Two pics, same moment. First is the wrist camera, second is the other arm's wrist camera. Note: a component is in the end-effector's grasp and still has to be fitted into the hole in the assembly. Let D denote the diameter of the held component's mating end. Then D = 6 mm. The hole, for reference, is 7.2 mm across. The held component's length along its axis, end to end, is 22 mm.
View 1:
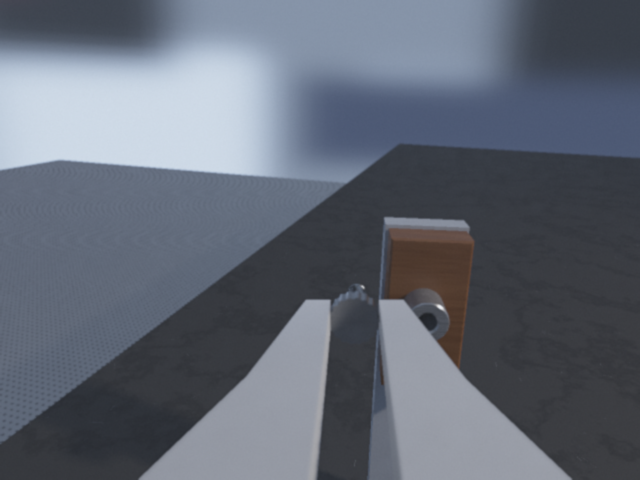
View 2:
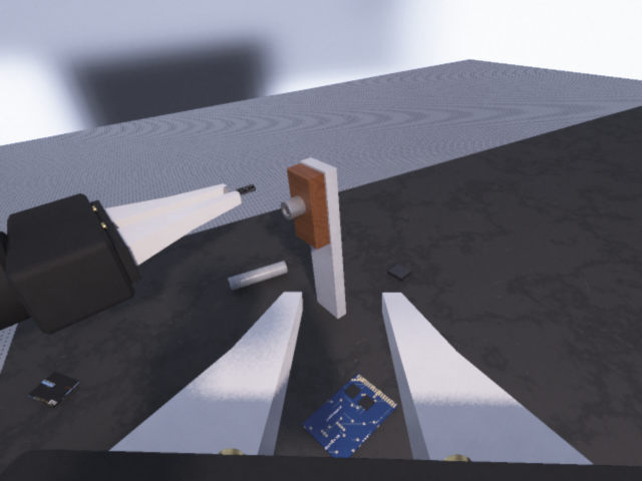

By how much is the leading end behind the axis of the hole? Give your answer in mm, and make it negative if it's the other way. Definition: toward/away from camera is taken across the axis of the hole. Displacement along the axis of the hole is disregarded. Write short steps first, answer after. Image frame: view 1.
View 1: leading end at (356, 292), hole at (427, 323)
View 2: leading end at (254, 187), hole at (285, 210)
Let g be the gap along the axis, d the offset away from view 1's camera, and s the offset to the right in view 1
s ≈ -21.7 mm
In view 1 it looks -15.5 mm out along the axis: 0.47 g + 0.88 d + 0.11 s = -15.5
In view 2 it looks 15.4 mm out along the axis: 0.91 g + 0.13 d - 0.4 s = 15.4
Solving: g = 10.3 mm, d = -20.4 mm
Answer: -20.4
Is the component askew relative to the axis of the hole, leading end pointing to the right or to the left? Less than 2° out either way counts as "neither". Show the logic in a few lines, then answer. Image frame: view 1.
Leading end at (356, 292)
20 mm back along its center line: (354, 317)
If it were straight, that would be at (356, 320)
The difference has a component of 1.9 px to the left
At about 3.48 px/mm, that's 1.9 / 3.48 = 0.5 mm
Its tail end leans asin(0.5 / 20) = 1° that way, so its leading end points to the right
Answer: neither
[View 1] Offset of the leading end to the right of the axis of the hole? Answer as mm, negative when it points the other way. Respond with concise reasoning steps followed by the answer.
Leading end at (356, 292), hole at (427, 323)
Gap along the axis ≈ 10.4 mm
Pushed straight in, it lands at (356, 279)
Its miss has a component of 62.5 px to the left
Scale that way ≈ 2.88 px/mm
Offset = 62.5 / 2.88 = 21.7 mm
Answer: -21.7
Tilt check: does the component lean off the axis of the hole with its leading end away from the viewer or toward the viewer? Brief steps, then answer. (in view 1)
If it were straight, the component would be seen about 24° from end-on
It's seen about 21° from end-on
Its tail end leans 24 - 21 = 3° toward the viewer, so its leading end points away from the viewer
Answer: Away
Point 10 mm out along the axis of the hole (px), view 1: (431, 337)
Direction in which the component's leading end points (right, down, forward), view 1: [0.09, -0.25, 0.97]
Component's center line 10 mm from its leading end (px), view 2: (242, 191)
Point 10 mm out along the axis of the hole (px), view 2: (274, 215)
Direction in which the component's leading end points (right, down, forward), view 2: [0.81, -0.35, 0.46]
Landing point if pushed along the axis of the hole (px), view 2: (265, 183)
